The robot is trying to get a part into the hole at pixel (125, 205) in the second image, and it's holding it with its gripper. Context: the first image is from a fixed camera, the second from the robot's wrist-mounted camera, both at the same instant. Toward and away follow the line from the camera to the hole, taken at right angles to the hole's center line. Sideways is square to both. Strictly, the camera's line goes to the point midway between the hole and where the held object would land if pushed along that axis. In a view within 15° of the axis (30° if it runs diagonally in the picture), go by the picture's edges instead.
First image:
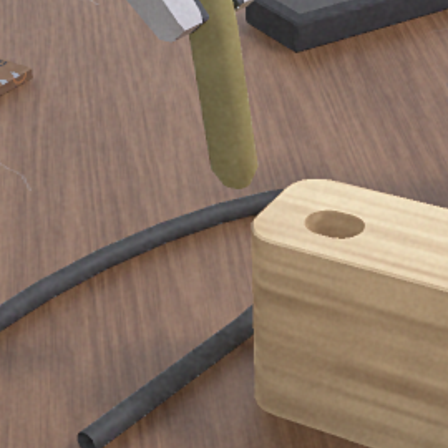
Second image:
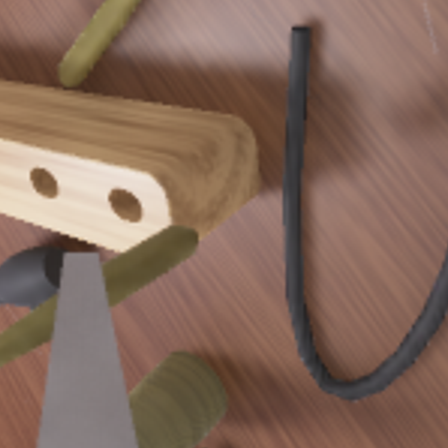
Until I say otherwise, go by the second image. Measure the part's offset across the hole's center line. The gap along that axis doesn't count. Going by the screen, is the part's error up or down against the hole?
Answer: The error is down on the screen.

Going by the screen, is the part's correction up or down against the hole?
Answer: The correction is up on the screen.

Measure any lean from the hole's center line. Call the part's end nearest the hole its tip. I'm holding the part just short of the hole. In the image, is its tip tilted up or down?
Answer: Down

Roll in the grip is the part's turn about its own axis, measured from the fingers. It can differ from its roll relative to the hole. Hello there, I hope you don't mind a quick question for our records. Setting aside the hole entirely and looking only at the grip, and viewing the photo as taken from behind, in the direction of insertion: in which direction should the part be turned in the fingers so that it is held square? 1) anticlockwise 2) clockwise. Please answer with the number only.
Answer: 2

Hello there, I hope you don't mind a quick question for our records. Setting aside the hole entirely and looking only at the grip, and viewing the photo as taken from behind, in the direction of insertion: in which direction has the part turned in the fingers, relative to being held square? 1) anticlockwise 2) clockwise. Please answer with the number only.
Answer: 1

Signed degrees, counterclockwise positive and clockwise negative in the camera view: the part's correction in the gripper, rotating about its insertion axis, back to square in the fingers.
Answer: -12°

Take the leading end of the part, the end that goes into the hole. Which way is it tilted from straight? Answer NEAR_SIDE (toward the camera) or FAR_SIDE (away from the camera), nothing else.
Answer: FAR_SIDE

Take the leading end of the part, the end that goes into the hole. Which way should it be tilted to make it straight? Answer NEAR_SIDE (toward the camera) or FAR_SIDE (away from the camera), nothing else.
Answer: NEAR_SIDE

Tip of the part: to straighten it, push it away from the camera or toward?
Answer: Toward

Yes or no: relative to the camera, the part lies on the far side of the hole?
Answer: No

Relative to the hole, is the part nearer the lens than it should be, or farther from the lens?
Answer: Nearer

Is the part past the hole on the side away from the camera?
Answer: No
